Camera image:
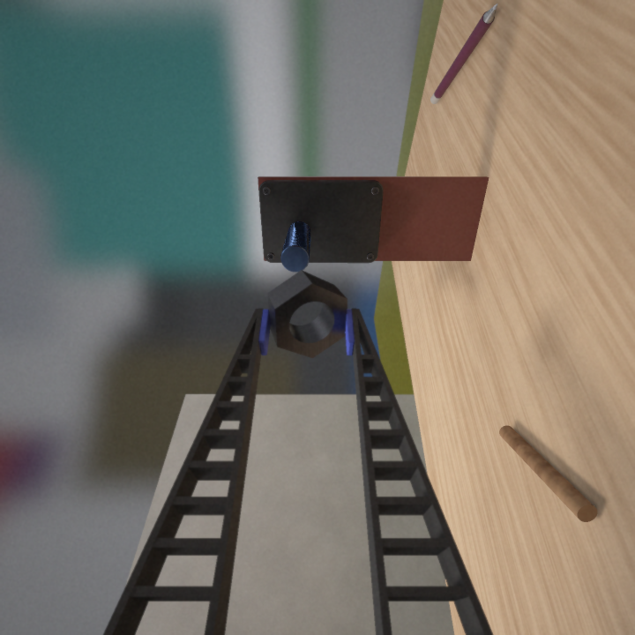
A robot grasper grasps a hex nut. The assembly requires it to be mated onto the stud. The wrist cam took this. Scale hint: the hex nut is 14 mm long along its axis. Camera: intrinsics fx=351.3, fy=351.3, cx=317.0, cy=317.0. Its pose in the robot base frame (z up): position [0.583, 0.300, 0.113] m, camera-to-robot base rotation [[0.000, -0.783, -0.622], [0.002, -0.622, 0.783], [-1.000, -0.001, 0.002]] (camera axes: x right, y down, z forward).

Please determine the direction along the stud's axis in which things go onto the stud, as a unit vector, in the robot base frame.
[-0.17, 0.98, 0.00]
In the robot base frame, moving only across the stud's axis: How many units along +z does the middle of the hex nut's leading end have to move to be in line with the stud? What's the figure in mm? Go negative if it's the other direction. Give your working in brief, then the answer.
Move right ≈ -6.1 mm, along [-0.15, -0.03, -0.99]
Move to the far side ≈ 4.6 mm, along [-0.97, -0.17, 0.15]
z: -6.1 × -0.99 + 4.6 × 0.15 = 6.7 mm
Answer: 6.7
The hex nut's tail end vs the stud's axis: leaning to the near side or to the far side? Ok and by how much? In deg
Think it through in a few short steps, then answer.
Leading end at (302, 306)
10 mm back along its center line: (309, 318)
If it were straight, that would be at (300, 319)
The difference has a component of 1.3 px to the near side
At about 2.47 px/mm, that's 1.3 / 2.47 = 0.5 mm
Its tail end leans asin(0.5 / 10) = 3° that way, so its leading end points to the far side
Answer: 3° to the near side
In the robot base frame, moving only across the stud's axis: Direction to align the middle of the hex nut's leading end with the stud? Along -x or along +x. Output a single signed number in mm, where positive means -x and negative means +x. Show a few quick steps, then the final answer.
Move right ≈ -6.1 mm, along [-0.15, -0.03, -0.99]
Move to the far side ≈ 4.6 mm, along [-0.97, -0.17, 0.15]
x: -6.1 × -0.15 + 4.6 × -0.97 = -3.5 mm
Answer: 3.5
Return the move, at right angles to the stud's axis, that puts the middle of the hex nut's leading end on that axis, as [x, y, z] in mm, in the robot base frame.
[-3.6, -0.6, 6.7]
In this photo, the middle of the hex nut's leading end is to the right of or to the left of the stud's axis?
right
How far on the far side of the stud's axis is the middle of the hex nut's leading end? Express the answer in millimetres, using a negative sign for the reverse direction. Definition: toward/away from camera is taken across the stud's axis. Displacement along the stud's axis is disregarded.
-4.6
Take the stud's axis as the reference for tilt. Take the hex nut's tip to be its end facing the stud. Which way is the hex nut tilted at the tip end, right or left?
Left
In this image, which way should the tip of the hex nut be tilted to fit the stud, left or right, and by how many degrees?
Right, 17 degrees
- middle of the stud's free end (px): (294, 259)
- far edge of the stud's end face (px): (293, 271)
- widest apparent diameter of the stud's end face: 27 px
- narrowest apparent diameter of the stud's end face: 25 px
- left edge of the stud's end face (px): (281, 257)
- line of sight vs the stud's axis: 19°
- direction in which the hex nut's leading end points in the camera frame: [-0.30, -0.45, 0.84]
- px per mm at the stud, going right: 1.8
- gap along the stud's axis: 64.8 mm
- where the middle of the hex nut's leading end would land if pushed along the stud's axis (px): (307, 252)
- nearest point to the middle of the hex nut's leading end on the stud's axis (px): (284, 314)
